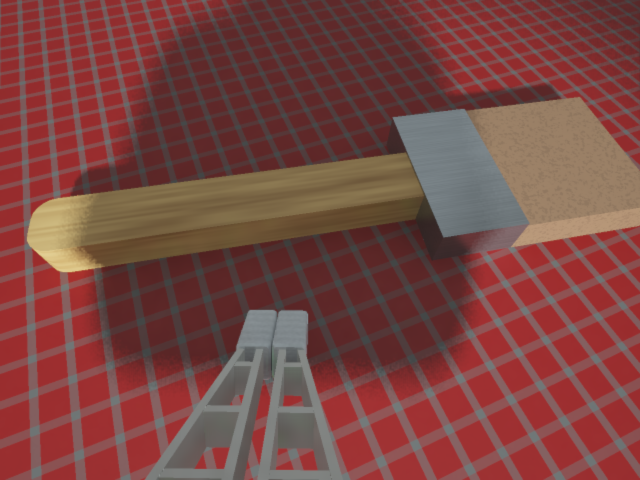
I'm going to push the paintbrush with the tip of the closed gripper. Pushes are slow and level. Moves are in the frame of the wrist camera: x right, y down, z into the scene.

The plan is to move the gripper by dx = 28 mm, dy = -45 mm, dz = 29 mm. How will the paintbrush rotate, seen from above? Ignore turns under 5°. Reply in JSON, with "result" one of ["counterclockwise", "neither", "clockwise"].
{"result": "clockwise"}
